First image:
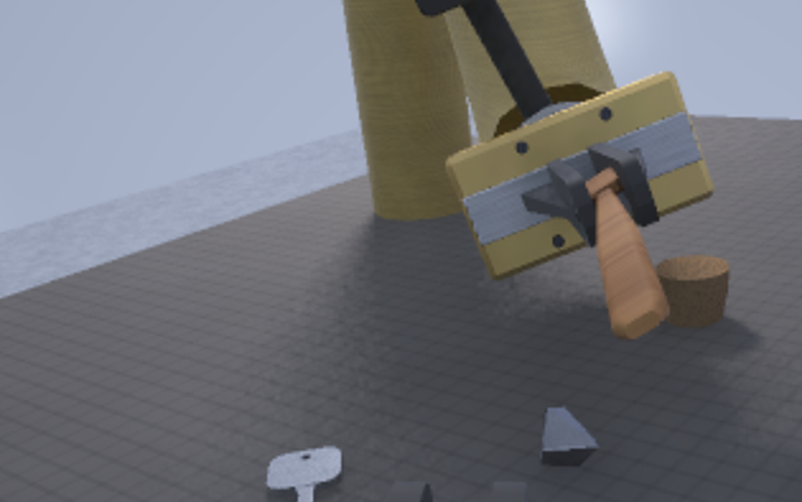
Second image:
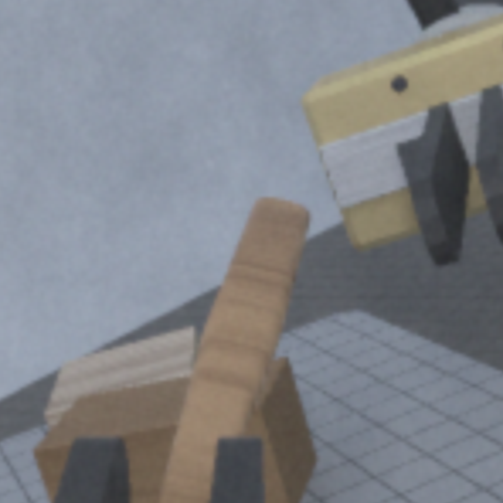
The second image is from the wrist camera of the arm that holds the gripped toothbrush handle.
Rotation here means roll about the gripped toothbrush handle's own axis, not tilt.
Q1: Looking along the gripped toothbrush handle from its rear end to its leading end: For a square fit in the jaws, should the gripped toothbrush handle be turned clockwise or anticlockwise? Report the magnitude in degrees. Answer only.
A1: anticlockwise, 12°
